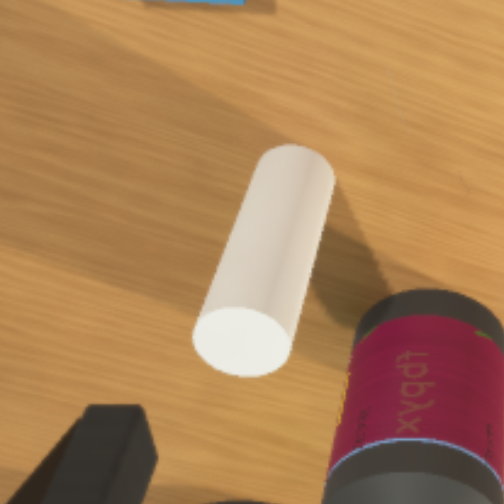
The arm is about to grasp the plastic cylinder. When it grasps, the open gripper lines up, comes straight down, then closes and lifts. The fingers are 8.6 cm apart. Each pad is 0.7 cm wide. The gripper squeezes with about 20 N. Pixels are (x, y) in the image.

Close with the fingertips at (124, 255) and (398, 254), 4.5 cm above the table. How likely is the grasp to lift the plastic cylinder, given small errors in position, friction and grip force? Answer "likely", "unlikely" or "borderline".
likely
